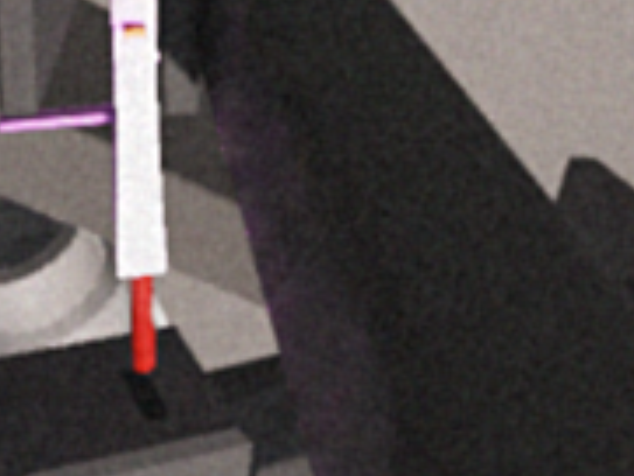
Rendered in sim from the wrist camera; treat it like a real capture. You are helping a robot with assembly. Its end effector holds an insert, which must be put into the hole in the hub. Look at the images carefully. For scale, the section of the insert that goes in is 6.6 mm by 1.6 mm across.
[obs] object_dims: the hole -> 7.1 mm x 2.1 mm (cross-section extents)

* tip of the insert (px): (141,345)
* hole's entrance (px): (143,391)
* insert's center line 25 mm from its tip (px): (132,54)
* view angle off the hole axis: 54.6°
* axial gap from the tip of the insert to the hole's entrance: 4.4 mm
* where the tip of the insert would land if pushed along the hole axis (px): (137,394)
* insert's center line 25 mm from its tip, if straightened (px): (170,49)
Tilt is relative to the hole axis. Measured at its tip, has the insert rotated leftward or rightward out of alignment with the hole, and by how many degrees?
Rightward, 6.3°
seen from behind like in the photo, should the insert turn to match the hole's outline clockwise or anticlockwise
anticlockwise
